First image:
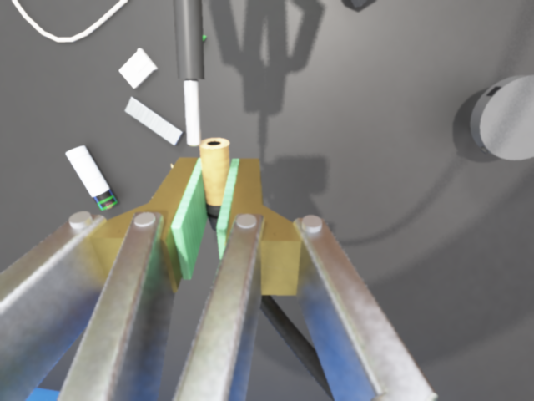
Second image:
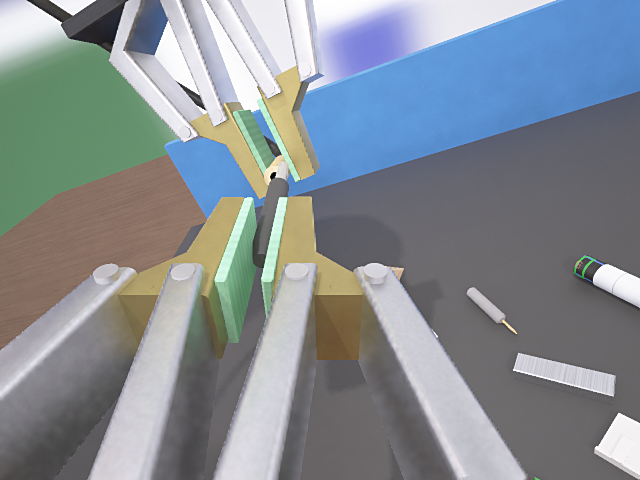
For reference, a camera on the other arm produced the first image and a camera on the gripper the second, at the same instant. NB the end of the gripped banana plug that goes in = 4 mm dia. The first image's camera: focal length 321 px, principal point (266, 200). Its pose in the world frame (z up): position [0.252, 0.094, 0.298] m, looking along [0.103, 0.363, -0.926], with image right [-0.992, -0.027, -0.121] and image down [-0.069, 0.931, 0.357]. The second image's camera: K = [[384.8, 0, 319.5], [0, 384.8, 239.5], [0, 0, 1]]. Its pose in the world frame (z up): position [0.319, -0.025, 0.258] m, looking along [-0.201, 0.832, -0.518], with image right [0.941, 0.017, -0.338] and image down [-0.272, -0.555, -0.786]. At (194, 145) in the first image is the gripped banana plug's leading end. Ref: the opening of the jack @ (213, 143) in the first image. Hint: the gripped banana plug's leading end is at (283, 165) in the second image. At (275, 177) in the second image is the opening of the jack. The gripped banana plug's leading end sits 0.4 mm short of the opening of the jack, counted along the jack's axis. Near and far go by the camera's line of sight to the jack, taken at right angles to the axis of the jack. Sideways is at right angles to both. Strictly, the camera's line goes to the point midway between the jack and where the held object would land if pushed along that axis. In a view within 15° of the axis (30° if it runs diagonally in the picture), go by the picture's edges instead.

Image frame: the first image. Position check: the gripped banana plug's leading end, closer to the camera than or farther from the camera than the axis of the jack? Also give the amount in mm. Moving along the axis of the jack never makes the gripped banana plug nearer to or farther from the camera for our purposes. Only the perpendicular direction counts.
Closer, 2 mm
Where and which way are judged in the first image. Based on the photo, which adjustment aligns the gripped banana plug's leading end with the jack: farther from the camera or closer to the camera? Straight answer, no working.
Farther
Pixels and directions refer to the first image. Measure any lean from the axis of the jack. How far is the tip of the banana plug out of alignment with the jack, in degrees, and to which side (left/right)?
3 degrees, left
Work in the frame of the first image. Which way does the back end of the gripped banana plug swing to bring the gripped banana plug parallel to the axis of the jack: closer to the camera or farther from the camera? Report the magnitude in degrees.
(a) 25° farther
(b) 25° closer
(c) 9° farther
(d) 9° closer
d
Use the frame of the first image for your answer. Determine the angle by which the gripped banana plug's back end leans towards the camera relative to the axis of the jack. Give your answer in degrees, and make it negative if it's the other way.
-9
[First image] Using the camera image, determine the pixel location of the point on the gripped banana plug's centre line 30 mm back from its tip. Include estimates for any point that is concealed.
(188, 28)
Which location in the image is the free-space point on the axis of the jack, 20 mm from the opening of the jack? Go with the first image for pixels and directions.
(208, 71)
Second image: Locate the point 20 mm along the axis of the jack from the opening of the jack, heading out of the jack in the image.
(265, 193)
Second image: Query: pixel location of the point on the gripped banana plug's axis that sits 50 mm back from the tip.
(266, 239)
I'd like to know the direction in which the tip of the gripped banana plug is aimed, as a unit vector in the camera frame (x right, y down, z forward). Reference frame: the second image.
[0.02, -0.57, 0.82]
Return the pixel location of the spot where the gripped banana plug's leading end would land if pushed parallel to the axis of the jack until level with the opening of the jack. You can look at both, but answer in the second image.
(284, 165)
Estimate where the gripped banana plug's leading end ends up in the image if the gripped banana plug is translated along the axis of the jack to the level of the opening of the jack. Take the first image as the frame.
(194, 146)
